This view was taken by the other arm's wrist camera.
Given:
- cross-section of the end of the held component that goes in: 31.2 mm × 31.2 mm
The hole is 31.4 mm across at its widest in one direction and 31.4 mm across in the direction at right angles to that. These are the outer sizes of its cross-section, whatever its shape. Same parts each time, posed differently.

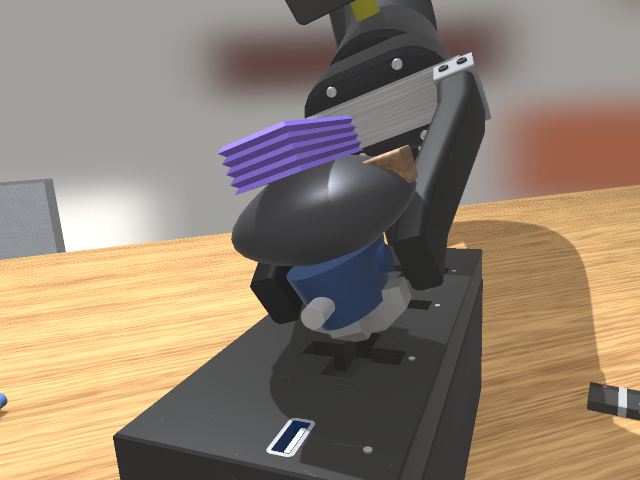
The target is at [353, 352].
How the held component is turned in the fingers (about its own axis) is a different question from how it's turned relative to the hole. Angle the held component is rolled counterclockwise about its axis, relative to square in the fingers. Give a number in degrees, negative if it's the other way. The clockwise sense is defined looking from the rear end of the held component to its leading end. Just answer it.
0
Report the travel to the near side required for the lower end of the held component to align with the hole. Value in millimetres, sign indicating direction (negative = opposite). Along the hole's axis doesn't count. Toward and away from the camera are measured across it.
0.0
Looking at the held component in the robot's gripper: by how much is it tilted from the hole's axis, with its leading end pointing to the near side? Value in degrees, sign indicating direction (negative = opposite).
4
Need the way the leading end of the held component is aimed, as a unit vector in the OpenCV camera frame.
[0.34, 0.93, 0.14]

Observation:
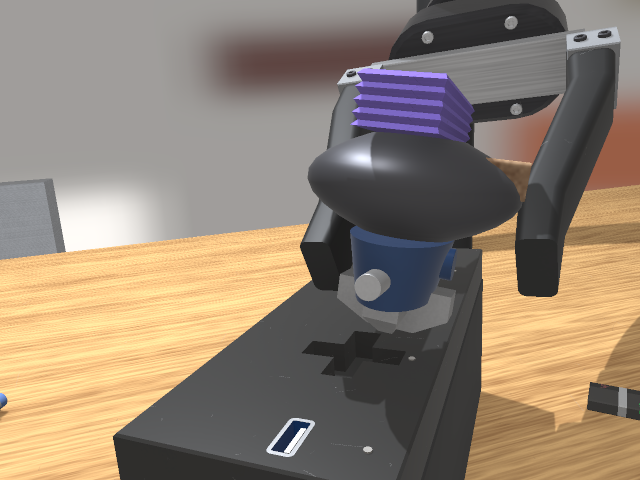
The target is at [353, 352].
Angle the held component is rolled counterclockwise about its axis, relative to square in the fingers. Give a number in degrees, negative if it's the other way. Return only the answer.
3
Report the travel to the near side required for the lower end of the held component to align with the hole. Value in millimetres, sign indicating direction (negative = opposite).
-10.8
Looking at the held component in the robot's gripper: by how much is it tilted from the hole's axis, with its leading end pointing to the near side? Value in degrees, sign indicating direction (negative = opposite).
4
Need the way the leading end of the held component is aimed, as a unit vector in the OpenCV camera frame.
[-0.12, 0.98, 0.18]

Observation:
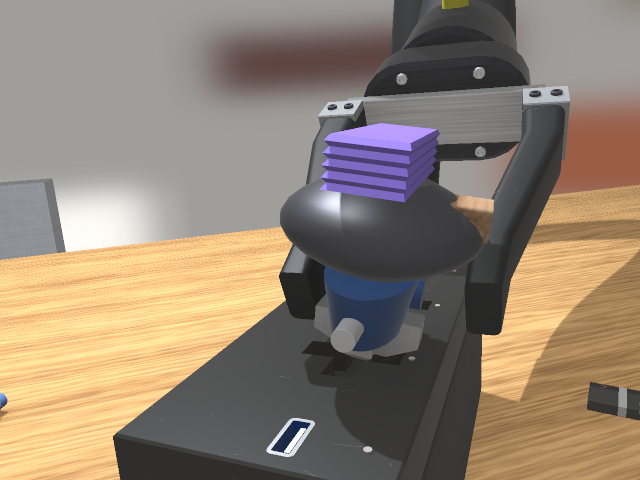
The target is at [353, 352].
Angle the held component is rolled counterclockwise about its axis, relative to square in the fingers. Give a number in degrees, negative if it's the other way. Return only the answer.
2
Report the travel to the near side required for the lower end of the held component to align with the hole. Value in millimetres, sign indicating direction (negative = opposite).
-3.8
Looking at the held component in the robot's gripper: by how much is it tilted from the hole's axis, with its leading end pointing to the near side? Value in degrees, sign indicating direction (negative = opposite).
-3
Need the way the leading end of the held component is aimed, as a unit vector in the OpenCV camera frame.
[-0.09, 0.95, 0.29]

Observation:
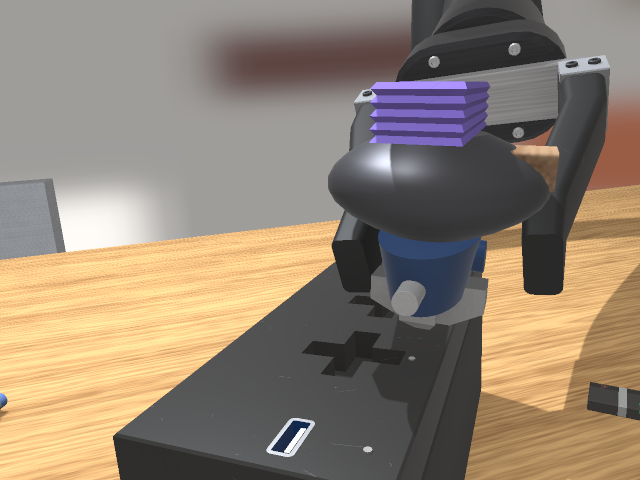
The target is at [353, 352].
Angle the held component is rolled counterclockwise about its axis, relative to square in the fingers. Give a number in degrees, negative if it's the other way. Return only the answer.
0
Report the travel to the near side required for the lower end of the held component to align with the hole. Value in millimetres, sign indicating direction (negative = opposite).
-7.1
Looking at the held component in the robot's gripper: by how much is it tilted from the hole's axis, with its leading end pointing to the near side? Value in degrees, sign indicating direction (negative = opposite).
-3
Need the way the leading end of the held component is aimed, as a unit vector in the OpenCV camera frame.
[0.00, 0.95, 0.30]

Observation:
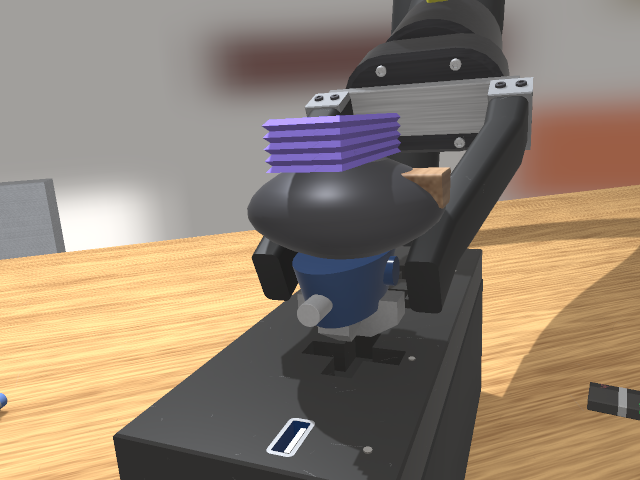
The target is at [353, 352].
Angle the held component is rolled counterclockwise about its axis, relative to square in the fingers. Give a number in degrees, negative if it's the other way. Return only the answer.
0
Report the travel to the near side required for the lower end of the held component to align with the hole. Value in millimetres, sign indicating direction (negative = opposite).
0.0
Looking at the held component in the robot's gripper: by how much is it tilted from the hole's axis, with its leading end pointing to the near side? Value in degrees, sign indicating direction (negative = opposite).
0
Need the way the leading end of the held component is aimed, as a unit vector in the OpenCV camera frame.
[0.06, 0.97, 0.23]

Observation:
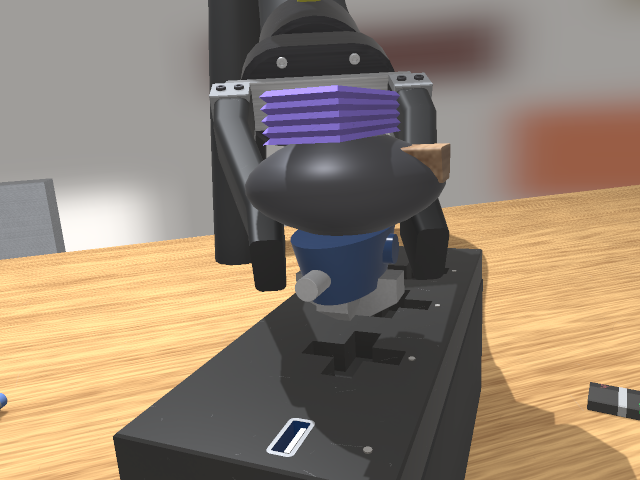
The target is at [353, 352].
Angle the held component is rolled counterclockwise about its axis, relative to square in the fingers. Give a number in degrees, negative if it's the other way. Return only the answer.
-25
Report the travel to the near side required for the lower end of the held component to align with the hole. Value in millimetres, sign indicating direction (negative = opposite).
0.1
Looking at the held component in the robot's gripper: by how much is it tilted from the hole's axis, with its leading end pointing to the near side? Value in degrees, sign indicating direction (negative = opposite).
0
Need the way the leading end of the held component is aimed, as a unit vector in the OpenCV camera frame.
[0.06, 0.97, 0.23]

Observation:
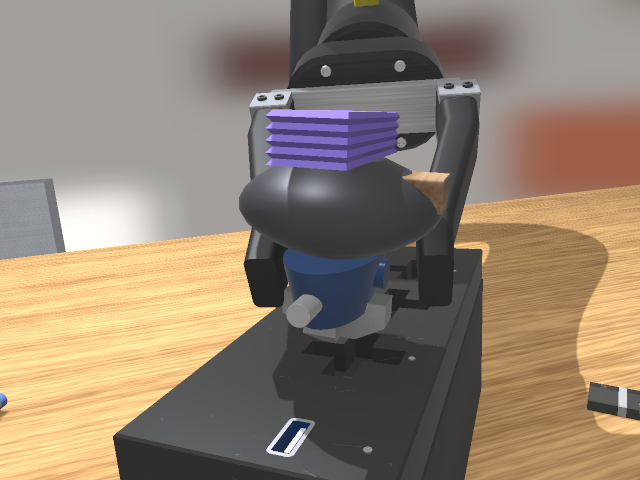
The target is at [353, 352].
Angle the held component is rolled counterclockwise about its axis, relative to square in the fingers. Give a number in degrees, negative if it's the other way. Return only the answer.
-11
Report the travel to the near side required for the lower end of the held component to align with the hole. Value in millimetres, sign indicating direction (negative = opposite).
-3.2
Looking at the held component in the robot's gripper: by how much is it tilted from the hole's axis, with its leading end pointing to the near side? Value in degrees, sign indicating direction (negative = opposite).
-1
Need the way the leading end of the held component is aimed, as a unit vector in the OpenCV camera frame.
[-0.03, 0.97, 0.26]

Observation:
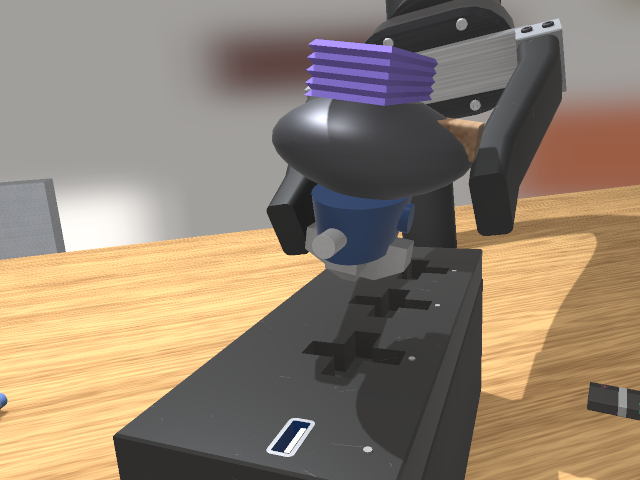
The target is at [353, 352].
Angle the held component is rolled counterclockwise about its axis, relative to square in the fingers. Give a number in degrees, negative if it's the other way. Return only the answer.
-1
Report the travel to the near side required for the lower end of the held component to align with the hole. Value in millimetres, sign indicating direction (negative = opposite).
4.9
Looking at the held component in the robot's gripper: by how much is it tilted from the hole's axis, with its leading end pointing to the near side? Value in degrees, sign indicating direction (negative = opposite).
-5
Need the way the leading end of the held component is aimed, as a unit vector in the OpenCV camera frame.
[-0.10, 0.94, 0.33]
